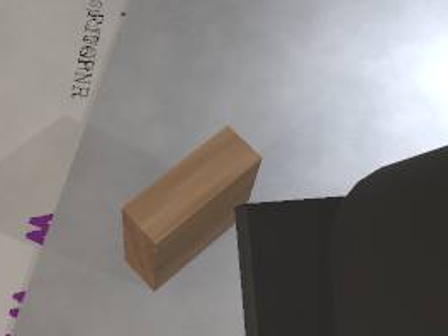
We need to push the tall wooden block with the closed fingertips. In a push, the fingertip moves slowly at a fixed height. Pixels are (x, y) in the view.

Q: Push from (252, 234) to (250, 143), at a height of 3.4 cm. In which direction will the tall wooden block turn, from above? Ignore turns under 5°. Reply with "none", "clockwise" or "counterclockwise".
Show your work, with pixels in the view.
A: In the view, it goes mostly up.
The center of mass is at (188, 212).
The push's line passes right of the center of mass.
Pushing up, right of the center of mass, turns it counterclockwise.
Answer: counterclockwise
